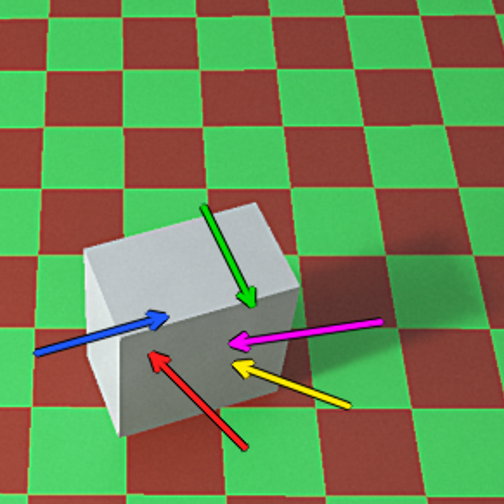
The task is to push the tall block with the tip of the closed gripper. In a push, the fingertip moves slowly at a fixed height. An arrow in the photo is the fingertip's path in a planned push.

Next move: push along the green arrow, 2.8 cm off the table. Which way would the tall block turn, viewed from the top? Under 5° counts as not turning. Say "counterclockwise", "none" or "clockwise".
clockwise
